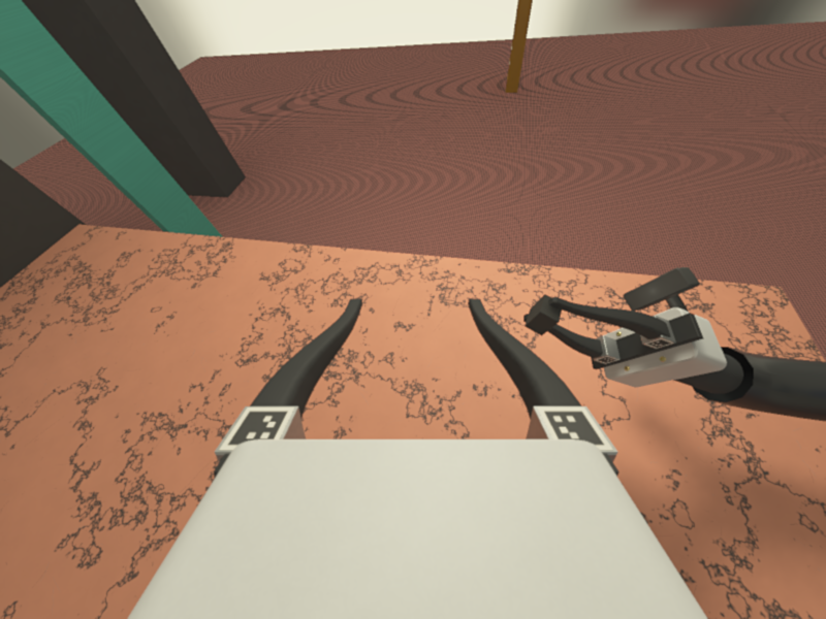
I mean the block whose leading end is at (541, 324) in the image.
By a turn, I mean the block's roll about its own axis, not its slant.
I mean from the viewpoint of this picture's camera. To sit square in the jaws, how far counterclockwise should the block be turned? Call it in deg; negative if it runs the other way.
-10
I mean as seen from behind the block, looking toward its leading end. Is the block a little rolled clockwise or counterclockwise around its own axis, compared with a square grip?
Clockwise
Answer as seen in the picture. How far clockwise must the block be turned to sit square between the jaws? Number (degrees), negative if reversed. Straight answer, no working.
10
